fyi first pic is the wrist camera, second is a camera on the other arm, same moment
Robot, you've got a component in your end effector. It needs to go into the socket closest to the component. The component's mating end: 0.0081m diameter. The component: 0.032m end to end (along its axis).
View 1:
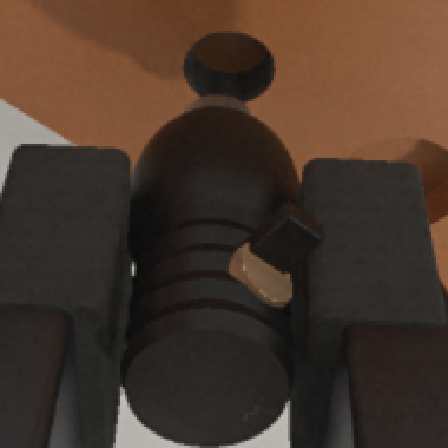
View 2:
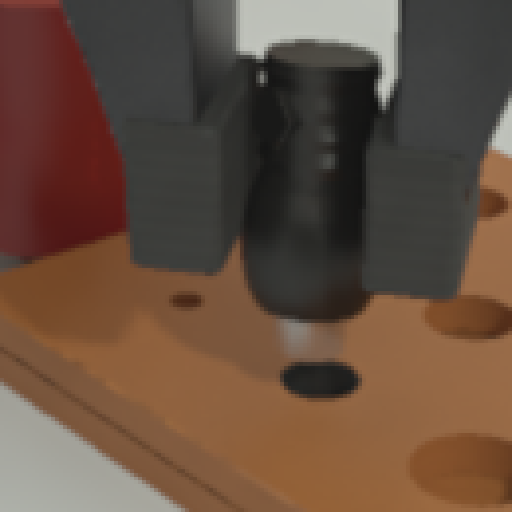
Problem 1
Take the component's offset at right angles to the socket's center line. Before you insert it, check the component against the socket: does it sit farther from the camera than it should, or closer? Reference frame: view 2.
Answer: Closer
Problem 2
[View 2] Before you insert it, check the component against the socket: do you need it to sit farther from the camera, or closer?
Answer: Farther
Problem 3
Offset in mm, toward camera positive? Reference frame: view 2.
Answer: 2.9 mm
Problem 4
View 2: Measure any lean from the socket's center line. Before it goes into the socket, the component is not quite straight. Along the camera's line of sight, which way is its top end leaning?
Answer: Away from the camera
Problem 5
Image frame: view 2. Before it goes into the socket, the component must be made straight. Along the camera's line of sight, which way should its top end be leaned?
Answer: Toward the camera
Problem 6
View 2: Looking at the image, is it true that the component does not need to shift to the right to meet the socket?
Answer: No
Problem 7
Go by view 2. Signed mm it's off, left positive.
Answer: 1.4 mm
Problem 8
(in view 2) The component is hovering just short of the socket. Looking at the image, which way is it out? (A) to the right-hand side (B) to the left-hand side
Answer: B
